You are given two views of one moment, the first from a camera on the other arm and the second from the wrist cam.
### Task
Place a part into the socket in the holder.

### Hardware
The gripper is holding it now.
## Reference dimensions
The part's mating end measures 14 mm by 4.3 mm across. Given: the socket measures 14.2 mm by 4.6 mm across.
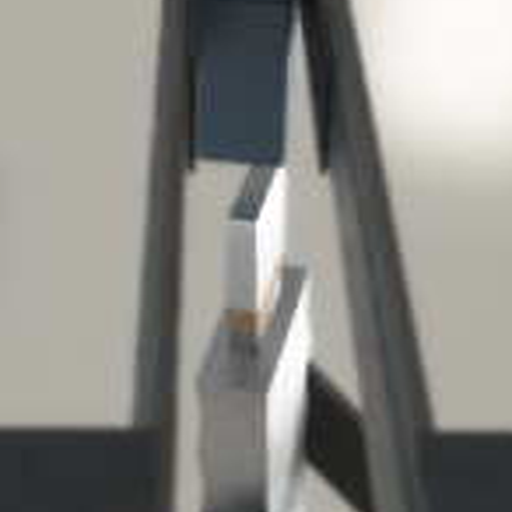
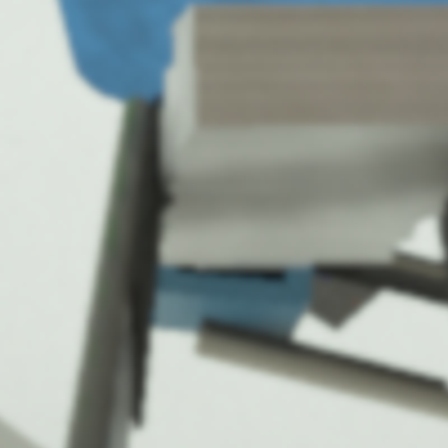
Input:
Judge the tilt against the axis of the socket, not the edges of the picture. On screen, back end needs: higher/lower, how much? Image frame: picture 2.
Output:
Higher, 2.2°

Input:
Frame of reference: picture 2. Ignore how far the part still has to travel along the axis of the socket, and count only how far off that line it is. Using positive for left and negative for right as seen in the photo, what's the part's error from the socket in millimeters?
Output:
-2 mm

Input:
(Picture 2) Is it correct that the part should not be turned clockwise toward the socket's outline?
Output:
No

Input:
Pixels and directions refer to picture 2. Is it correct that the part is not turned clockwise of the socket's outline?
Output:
Yes

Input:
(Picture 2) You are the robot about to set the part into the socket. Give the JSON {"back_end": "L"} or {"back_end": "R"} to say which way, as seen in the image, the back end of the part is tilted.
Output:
{"back_end": "R"}

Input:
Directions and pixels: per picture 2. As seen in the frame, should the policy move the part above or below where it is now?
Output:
Above

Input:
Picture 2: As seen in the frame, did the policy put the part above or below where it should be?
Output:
Below
